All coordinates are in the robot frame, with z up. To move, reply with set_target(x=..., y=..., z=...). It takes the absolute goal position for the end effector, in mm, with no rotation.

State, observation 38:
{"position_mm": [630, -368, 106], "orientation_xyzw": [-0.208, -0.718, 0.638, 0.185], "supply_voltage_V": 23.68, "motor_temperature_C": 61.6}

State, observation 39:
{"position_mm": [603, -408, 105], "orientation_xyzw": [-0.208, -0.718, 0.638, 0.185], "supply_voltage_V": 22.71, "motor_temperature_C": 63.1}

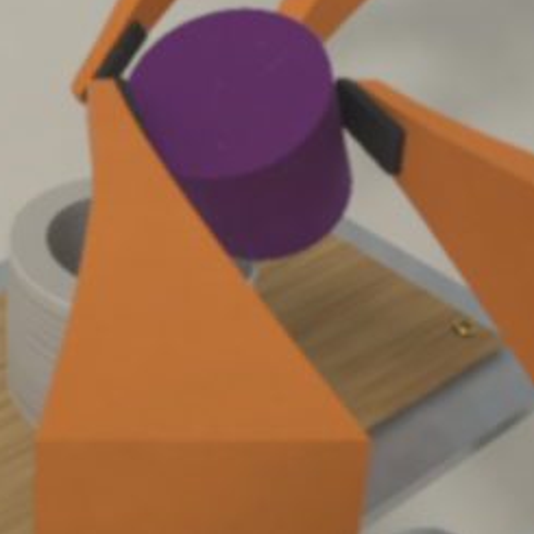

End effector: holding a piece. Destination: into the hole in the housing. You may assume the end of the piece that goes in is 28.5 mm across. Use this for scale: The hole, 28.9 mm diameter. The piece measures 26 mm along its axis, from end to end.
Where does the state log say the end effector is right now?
[603, -408, 105]
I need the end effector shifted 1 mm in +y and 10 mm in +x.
set_target(x=613, y=-407, z=105)
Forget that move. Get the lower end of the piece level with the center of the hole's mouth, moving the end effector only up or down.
set_target(x=603, y=-408, z=90)
